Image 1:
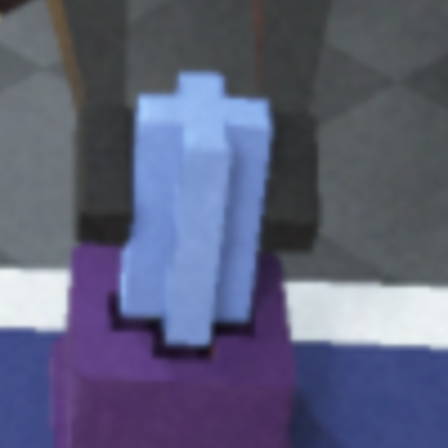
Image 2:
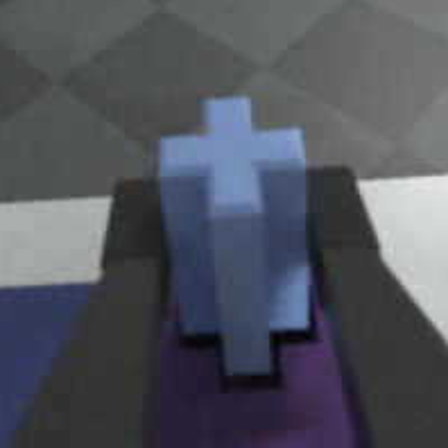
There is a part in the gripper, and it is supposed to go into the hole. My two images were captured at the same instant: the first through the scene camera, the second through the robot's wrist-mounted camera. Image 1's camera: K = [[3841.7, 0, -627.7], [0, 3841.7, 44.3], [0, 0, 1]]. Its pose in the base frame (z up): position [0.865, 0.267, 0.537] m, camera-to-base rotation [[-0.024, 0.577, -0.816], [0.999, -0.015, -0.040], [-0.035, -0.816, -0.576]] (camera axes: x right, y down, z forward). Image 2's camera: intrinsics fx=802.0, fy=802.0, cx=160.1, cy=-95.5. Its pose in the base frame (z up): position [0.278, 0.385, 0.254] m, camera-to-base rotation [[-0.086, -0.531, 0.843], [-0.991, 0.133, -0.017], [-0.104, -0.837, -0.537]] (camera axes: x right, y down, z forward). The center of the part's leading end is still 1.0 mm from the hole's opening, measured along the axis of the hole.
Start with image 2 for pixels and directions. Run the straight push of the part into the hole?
Yes. It's lined up and straight, so guide it straight in.
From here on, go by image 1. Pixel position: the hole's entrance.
(181, 313)
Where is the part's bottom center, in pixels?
(183, 309)
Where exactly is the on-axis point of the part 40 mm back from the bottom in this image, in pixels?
(204, 118)
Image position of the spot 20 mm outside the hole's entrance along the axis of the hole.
(191, 220)
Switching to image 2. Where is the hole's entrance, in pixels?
(245, 316)
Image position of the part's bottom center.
(243, 313)
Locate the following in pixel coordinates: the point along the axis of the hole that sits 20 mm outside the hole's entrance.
(239, 246)
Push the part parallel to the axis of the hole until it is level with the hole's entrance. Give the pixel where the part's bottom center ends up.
(244, 316)
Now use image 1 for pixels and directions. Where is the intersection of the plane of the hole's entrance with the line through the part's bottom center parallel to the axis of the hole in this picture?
(182, 313)
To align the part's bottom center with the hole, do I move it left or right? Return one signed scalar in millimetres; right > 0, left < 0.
-0.2
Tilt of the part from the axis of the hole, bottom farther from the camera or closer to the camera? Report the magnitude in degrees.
0°
